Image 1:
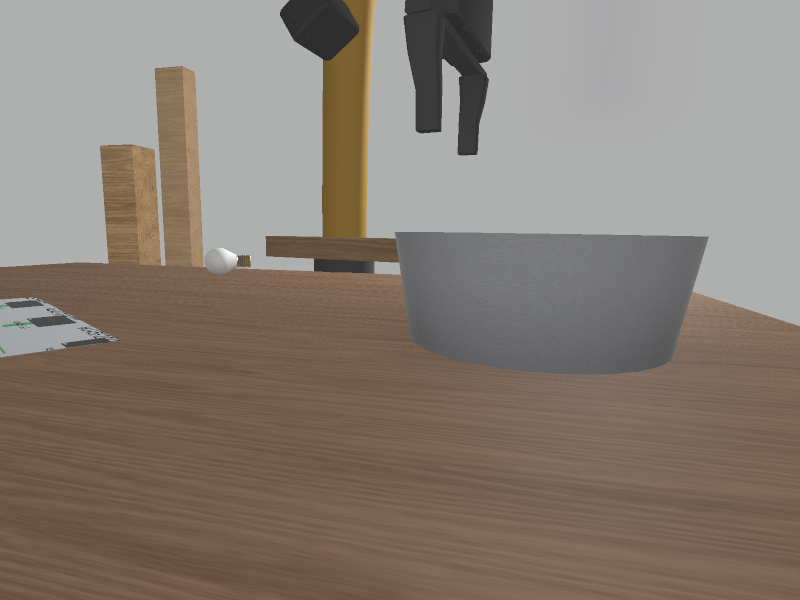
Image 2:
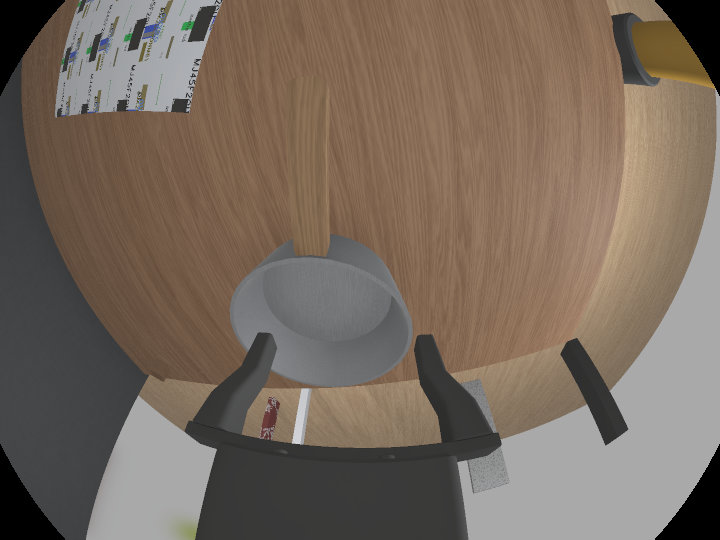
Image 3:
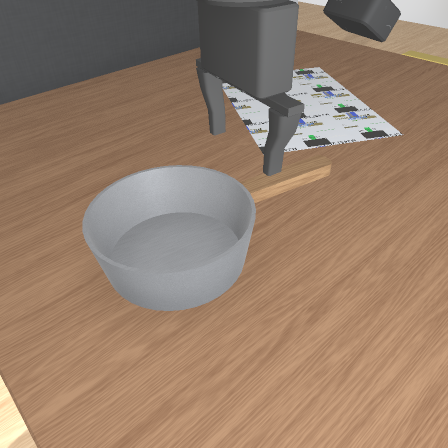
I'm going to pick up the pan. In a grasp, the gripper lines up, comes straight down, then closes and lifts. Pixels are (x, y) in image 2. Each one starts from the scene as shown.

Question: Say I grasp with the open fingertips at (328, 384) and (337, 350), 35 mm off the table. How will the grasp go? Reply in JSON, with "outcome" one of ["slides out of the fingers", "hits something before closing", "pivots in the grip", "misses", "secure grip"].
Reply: {"outcome": "pivots in the grip"}

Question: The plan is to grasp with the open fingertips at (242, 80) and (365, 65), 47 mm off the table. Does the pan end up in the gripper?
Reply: No
